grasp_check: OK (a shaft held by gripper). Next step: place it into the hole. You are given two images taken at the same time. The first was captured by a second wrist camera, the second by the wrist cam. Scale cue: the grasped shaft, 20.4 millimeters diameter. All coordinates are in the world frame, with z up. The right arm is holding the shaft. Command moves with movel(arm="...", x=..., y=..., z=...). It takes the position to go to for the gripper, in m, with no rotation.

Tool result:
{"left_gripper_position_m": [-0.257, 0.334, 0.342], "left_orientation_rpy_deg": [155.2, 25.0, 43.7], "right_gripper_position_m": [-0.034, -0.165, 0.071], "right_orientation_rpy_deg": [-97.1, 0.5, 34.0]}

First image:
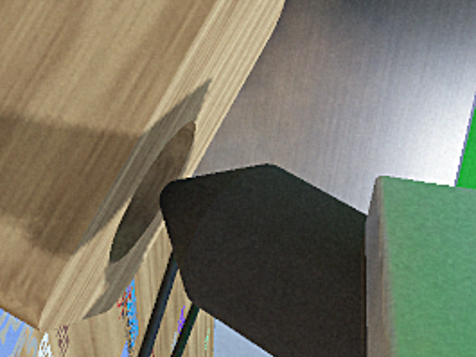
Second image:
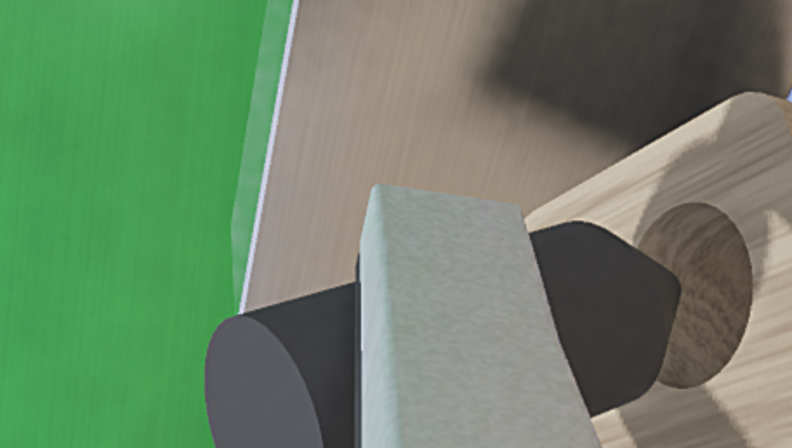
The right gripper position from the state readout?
[-0.034, -0.165, 0.071]
